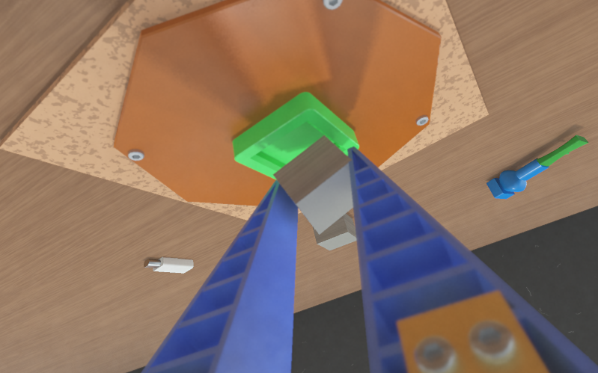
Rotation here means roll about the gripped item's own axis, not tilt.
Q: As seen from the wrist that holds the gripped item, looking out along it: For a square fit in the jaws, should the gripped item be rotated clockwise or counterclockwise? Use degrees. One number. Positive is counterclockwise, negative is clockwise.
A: 6

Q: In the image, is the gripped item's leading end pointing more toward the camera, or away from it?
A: Away

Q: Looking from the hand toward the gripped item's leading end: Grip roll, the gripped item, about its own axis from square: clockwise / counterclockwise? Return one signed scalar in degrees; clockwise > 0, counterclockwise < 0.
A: 6
